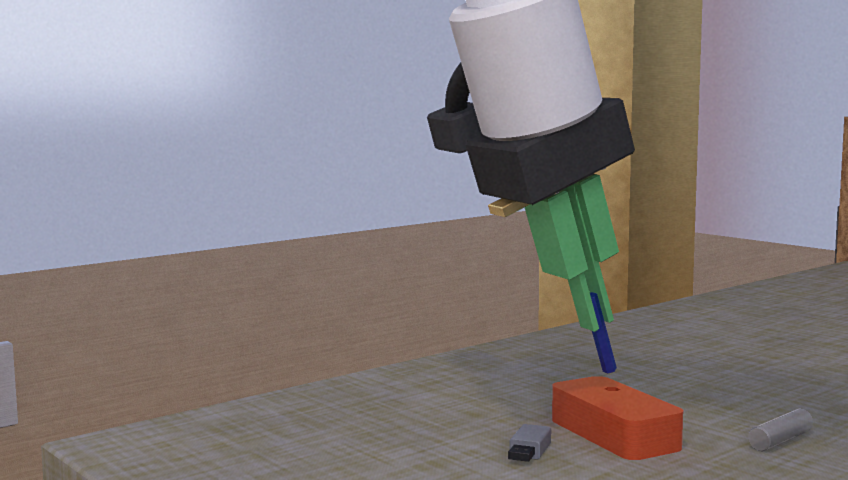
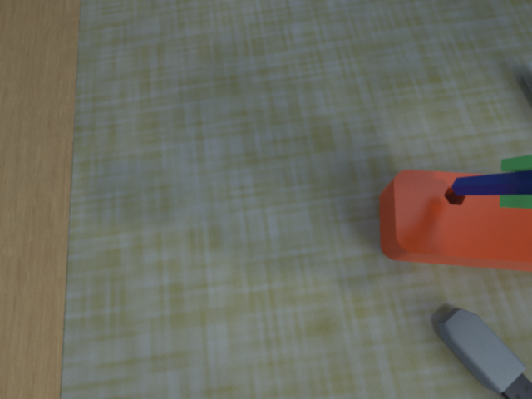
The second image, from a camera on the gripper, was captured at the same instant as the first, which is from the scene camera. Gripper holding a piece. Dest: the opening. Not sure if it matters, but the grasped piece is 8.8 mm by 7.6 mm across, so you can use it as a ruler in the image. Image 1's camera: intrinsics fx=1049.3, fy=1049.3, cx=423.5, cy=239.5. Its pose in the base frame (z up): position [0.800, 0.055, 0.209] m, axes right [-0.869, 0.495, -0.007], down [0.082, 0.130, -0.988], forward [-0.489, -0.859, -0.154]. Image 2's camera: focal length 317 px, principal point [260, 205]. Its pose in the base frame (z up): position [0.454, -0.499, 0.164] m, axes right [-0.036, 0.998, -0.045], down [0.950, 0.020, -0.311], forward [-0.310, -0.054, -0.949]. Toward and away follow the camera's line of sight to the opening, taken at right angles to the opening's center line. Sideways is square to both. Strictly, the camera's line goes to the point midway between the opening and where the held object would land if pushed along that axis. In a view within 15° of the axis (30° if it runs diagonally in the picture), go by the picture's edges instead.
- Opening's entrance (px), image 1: [612, 388]
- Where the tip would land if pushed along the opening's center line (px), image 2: [448, 195]
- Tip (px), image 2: [461, 186]
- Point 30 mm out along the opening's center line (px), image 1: [613, 340]
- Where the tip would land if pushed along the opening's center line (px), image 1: [609, 387]
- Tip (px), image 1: [609, 370]
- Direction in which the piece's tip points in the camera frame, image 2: [0.03, -0.03, 1.00]
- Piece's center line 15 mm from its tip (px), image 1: [604, 348]
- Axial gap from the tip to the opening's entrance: 10.9 mm

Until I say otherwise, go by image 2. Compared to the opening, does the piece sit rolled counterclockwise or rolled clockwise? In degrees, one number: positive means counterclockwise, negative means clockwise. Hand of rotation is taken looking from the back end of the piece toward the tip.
+3

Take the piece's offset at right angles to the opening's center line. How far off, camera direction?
2.3 mm too close to the camera.

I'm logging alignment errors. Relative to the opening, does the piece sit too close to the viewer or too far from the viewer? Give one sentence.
It sits too close to the viewer.

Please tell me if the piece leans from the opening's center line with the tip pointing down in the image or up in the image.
Up

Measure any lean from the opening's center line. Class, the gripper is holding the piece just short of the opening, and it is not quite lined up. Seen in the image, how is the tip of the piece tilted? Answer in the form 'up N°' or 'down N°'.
up 17°
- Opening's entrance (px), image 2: [454, 195]
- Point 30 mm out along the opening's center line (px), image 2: [498, 168]
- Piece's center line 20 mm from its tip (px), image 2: [494, 184]
